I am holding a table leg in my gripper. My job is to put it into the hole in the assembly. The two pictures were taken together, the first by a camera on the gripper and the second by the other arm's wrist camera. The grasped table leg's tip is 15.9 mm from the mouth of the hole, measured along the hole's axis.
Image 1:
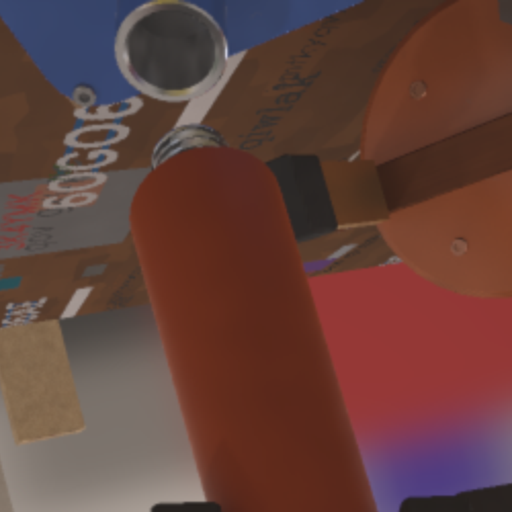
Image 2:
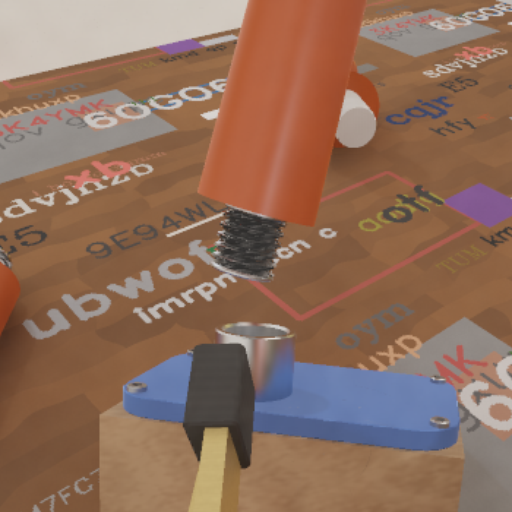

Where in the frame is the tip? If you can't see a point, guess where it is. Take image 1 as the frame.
[190, 158]
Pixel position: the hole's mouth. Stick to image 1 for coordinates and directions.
[171, 54]
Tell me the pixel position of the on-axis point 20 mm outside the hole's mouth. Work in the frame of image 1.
[172, 130]
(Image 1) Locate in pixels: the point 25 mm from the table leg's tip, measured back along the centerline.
[216, 248]
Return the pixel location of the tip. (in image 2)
[241, 272]
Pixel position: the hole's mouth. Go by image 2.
[256, 329]
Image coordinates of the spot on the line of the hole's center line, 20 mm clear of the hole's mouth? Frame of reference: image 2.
[259, 253]
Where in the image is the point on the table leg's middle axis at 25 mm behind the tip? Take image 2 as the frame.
[266, 170]
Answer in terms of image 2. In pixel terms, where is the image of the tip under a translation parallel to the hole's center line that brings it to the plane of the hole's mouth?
[238, 336]
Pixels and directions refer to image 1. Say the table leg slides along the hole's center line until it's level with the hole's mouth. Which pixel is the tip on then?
[189, 101]
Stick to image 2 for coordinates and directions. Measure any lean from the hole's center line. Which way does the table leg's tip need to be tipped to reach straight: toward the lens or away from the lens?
Toward the lens, by 2.6°.
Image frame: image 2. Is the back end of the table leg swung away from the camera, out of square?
No
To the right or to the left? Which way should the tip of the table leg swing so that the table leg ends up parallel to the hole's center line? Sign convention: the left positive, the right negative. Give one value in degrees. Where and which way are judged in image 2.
-11.2
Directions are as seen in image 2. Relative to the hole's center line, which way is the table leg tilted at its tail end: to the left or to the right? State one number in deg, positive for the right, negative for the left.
11.2
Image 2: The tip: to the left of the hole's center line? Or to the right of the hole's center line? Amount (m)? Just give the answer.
0.0044 m left
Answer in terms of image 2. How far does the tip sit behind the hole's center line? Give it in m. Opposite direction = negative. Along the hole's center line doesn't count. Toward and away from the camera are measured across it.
-0.0096
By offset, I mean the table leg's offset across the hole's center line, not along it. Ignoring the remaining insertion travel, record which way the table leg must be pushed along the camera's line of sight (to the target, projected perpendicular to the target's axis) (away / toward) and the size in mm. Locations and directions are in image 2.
Away, 9.6 mm
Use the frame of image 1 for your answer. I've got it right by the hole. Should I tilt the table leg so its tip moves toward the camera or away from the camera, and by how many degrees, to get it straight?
Tip toward the camera, 5.8°
